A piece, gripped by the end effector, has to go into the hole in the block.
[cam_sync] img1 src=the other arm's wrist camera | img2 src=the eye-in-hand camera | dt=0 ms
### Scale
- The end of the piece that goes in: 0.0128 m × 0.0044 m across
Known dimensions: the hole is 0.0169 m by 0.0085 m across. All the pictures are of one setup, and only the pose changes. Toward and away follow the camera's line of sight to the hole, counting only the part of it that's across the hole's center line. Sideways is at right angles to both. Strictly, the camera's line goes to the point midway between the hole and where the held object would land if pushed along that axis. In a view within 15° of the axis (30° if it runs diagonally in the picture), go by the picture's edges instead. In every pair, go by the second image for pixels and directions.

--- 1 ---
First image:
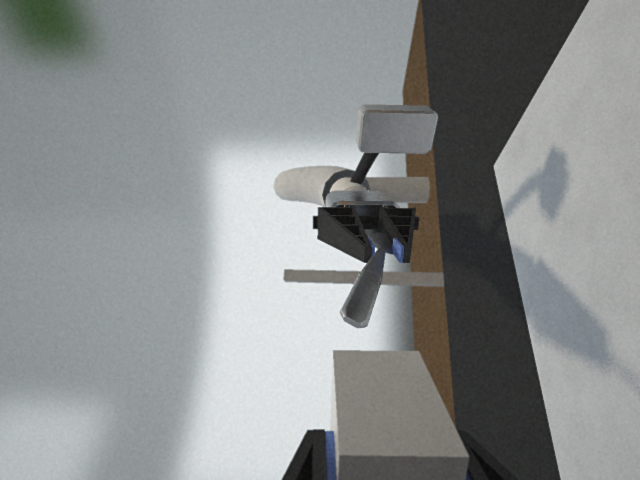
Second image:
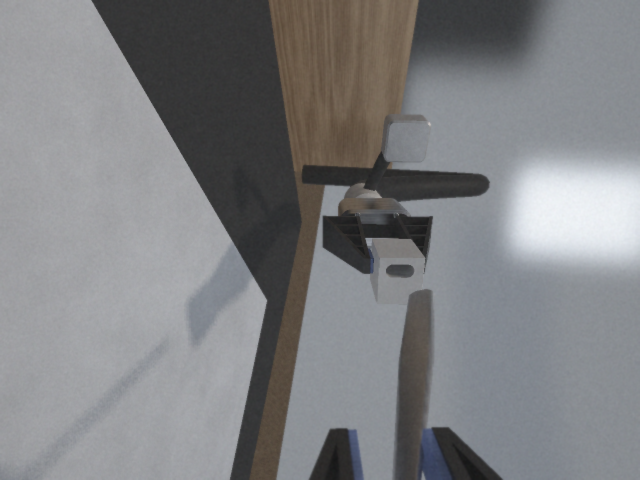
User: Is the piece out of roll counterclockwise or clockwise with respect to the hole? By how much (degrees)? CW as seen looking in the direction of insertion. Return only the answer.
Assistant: Counterclockwise, 22°
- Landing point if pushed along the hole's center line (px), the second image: (408, 269)
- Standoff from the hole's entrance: 29.5 mm

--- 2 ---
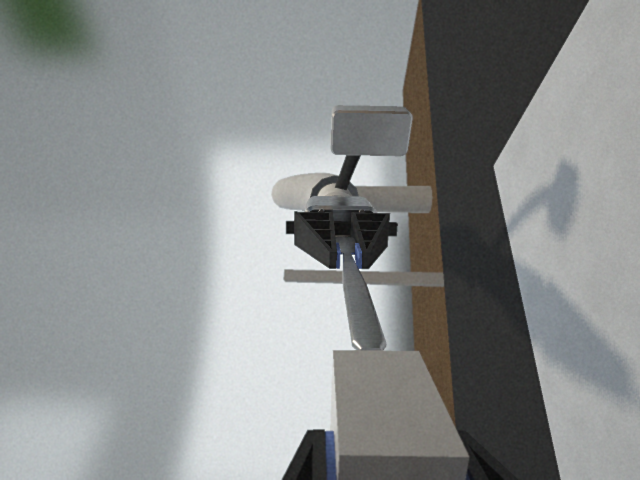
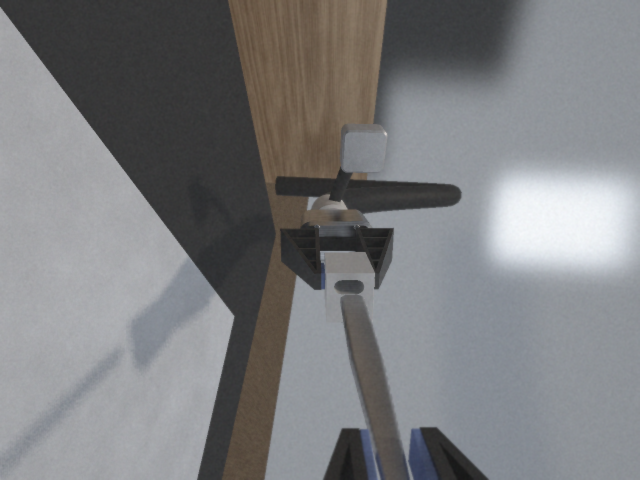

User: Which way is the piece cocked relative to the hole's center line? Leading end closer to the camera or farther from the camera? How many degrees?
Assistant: 0°

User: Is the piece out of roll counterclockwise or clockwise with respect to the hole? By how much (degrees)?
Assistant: 0°
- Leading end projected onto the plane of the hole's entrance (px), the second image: (349, 287)
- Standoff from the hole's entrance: 11.9 mm

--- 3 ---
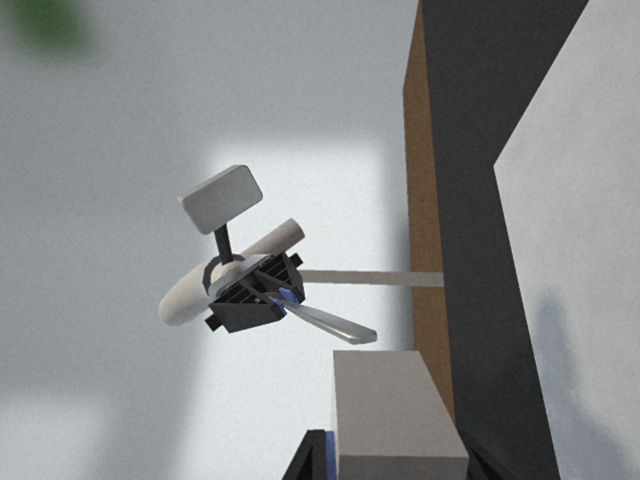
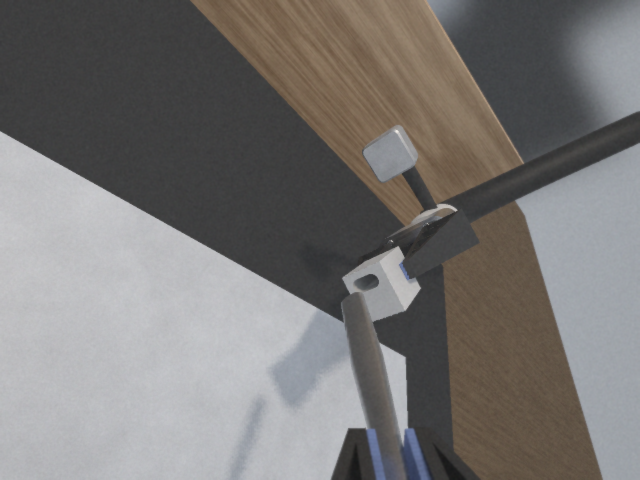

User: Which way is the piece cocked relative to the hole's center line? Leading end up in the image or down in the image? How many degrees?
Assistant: Up, 2°

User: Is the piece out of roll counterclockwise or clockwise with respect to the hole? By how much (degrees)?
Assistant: Clockwise, 1°
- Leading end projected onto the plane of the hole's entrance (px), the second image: (365, 284)
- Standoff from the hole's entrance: 19.7 mm

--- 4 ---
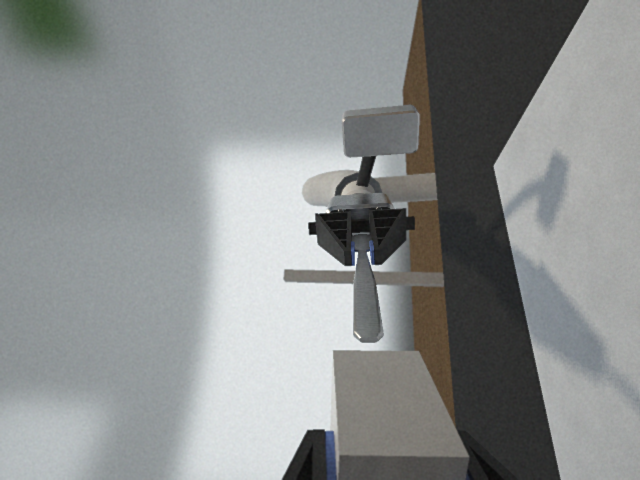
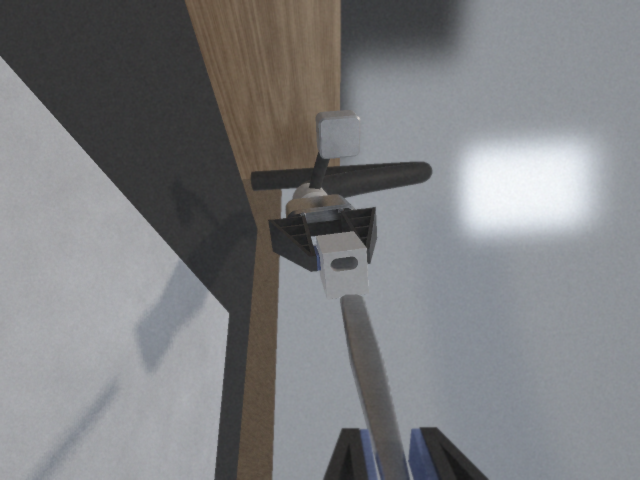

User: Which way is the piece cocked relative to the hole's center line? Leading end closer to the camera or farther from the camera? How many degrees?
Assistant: Farther, 3°

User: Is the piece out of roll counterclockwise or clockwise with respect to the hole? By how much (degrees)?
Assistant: Clockwise, 6°
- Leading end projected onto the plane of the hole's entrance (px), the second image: (341, 274)
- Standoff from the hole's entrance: 29.3 mm
